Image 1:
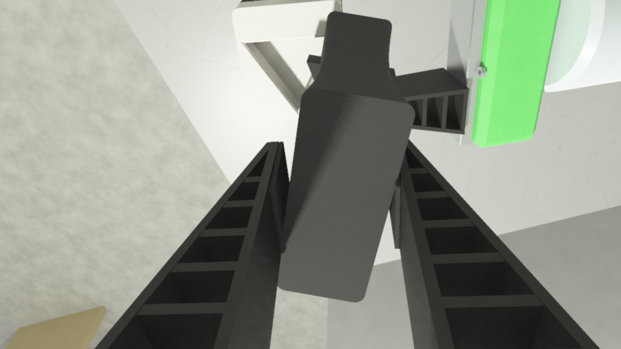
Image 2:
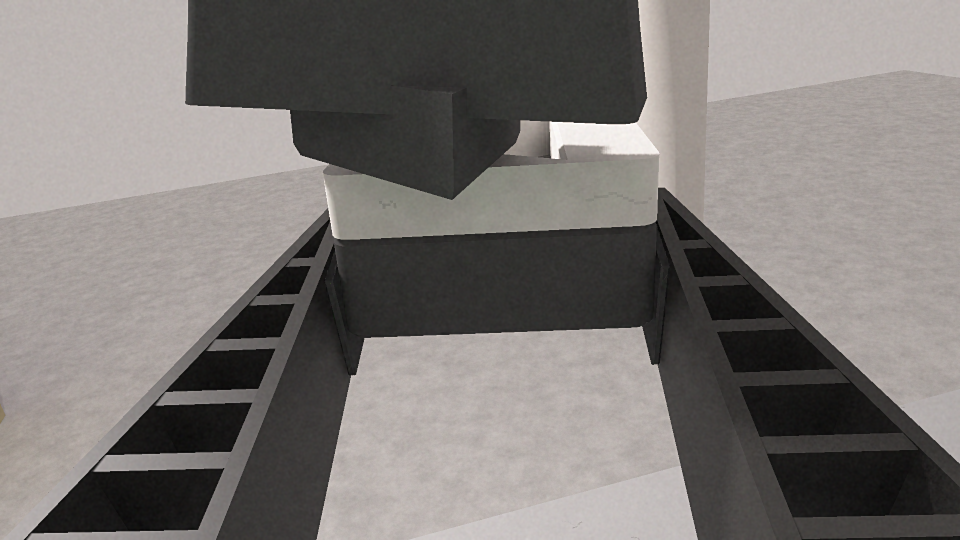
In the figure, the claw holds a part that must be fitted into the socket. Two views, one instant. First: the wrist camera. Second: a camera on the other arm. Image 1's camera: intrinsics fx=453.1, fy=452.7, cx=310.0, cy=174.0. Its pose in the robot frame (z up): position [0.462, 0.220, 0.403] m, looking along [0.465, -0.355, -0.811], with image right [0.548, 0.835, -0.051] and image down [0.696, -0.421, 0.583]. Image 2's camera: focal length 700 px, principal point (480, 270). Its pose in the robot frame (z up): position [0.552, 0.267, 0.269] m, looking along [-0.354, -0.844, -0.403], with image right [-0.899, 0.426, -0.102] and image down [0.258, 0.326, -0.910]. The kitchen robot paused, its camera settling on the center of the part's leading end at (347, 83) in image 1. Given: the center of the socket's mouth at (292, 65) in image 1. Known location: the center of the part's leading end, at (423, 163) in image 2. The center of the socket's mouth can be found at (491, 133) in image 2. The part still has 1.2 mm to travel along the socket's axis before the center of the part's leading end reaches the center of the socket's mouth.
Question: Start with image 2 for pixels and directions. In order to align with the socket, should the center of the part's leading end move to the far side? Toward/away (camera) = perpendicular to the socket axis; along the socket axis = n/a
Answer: Yes
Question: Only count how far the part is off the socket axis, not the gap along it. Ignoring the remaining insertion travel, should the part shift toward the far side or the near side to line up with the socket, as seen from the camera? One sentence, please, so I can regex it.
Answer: It should shift toward the far side.
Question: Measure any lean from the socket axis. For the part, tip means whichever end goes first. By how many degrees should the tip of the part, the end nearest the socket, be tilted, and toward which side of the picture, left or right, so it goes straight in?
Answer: 4° to the right
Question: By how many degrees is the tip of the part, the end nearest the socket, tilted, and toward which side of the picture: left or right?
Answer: 4° to the left
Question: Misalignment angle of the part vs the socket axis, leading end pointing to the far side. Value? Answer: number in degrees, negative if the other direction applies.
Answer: -1
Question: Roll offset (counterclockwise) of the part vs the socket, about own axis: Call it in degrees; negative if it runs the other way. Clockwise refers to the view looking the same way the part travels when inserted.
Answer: -13
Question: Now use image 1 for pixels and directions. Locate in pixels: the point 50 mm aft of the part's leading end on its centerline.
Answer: (342, 143)
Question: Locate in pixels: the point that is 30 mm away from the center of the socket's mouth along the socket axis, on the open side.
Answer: (282, 99)
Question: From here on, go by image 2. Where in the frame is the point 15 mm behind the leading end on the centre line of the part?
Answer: (418, 35)
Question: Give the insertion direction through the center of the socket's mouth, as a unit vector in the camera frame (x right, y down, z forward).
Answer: [0.07, 0.92, 0.40]
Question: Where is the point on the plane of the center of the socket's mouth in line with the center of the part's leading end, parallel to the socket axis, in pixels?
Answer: (424, 172)
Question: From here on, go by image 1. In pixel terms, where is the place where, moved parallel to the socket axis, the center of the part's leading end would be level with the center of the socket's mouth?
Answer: (347, 82)
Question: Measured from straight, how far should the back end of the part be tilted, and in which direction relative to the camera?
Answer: 3°, away from the camera
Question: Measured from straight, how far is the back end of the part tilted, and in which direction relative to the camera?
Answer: 3°, toward the camera
